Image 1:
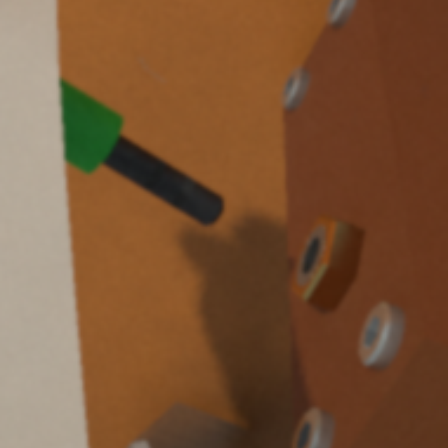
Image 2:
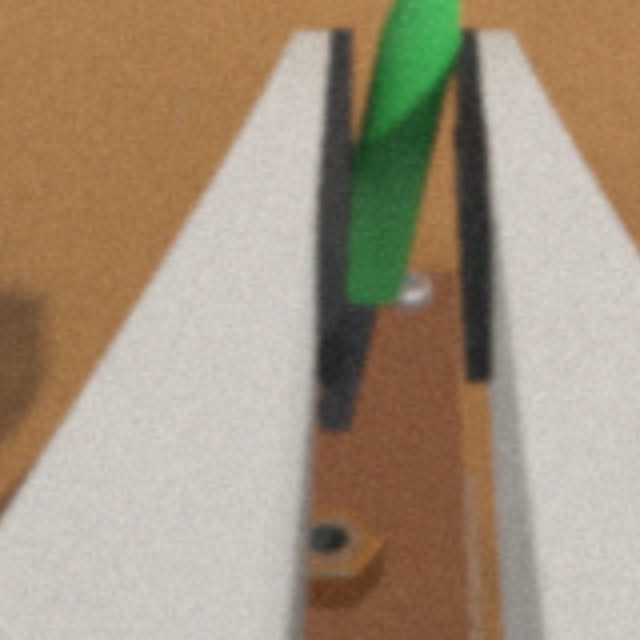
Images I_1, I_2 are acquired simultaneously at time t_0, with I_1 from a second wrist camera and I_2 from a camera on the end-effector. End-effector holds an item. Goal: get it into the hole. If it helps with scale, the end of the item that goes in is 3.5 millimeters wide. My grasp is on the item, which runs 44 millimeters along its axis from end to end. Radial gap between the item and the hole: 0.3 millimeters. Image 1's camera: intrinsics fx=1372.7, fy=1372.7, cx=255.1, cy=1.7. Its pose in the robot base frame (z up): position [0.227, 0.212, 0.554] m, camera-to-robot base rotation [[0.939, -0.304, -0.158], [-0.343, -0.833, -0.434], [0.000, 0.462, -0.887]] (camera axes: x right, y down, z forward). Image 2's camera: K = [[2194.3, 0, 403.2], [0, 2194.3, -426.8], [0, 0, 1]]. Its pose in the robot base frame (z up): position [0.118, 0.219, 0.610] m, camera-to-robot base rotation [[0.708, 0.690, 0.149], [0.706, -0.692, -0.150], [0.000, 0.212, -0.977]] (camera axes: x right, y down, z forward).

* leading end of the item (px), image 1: [217, 213]
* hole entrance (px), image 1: [311, 255]
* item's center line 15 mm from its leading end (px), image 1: [96, 139]
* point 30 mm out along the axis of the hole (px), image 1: [43, 154]
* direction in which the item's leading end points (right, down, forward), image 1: [0.80, 0.53, 0.27]
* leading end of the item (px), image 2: [332, 426]
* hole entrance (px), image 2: [325, 539]
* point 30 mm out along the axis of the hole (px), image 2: [323, 228]
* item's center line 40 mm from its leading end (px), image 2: [427, 4]
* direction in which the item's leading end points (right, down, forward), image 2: [-0.20, 0.96, 0.20]
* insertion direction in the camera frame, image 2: [0.00, 0.98, 0.21]
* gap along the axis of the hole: 11.1 mm
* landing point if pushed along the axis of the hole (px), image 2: [333, 538]
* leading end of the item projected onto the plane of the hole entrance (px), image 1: [314, 250]
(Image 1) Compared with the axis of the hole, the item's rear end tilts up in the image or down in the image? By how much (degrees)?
up, 10 degrees
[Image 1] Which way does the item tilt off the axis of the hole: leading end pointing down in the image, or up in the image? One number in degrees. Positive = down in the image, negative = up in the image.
10
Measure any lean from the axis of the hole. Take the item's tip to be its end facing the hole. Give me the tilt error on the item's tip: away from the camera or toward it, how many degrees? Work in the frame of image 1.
Away from the camera, 6°
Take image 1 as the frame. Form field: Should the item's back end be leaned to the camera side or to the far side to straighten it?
The back end should be leaned 6° to the far side.
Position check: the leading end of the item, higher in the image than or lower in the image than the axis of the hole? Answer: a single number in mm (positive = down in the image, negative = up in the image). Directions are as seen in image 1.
-0.6
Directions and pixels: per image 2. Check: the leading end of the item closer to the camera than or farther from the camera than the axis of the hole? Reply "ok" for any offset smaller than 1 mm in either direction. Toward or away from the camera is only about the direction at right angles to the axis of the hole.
ok
